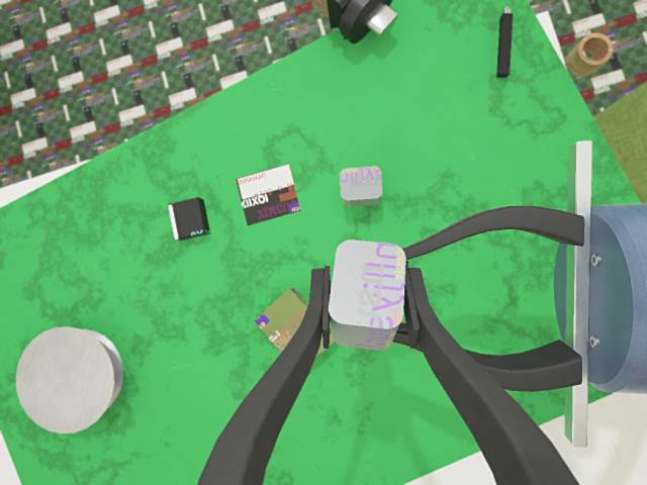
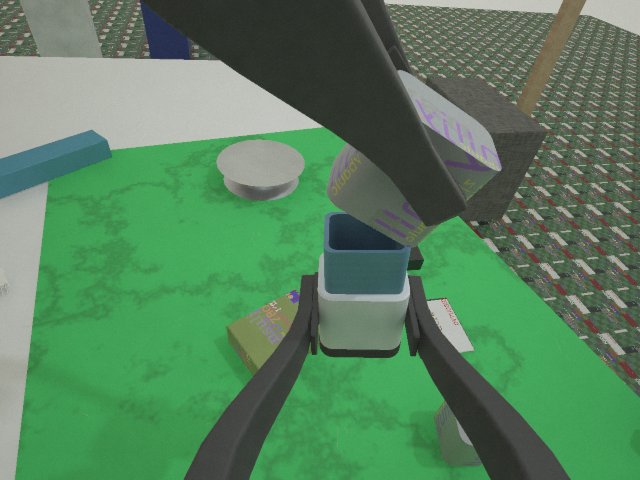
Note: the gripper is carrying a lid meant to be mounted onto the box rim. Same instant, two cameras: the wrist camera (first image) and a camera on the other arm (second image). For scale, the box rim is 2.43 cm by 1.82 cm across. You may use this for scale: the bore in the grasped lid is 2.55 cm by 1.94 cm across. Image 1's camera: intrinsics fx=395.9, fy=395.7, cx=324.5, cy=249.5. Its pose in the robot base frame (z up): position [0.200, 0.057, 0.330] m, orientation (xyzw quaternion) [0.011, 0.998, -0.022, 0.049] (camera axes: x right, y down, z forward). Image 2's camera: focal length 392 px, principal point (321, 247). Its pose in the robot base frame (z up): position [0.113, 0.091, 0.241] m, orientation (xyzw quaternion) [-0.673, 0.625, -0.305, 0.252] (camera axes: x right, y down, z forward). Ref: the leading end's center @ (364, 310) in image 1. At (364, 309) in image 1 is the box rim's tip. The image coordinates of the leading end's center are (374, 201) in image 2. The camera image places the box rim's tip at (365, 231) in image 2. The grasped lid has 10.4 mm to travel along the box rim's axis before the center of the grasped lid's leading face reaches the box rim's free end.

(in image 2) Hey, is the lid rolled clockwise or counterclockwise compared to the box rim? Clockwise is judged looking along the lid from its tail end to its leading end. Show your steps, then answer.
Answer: Across its leading end, its midline runs from (329, 175) to (416, 226)
Matched to the box rim, that would run from (328, 179) to (416, 222)
So it's rolled about 7° clockwise
So: Clockwise
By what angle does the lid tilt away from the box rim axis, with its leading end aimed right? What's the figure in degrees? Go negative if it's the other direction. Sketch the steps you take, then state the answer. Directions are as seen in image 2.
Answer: Leading end at (374, 201)
20 mm back along its center line: (423, 147)
If it were straight, that would be at (380, 133)
The difference has a component of 44.0 px right
At about 4.24 px/mm, that's 44.0 / 4.24 = 10.4 mm
Its tail end leans asin(10.4 / 20) = 31° that way, so its leading end points left
So: -31
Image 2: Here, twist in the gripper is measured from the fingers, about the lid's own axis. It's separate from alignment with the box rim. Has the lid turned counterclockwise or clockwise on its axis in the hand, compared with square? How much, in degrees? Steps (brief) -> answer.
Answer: Across its leading end, its midline runs from (329, 175) to (416, 226)
Square in the fingers, that would run from (328, 179) to (416, 222)
So it's rolled about 7° clockwise
So: Clockwise, 7°
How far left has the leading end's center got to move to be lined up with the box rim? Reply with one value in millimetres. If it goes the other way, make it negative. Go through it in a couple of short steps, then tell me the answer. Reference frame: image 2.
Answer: Leading end at (374, 201), box rim at (365, 231)
Gap along the axis ≈ 10.4 mm
Pushed straight on, it lands at (372, 230)
Its miss has a component of 6.3 px right
Scale that way ≈ 3.46 px/mm
Offset = 6.3 / 3.46 = 1.8 mm
So: 1.8
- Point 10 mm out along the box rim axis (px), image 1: (364, 314)
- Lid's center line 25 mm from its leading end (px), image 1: (367, 286)
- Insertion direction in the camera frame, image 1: [0.10, -0.07, 0.99]
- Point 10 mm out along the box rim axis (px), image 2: (367, 203)
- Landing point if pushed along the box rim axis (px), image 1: (364, 304)
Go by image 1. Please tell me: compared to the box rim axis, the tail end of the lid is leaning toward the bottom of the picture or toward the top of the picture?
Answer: Up
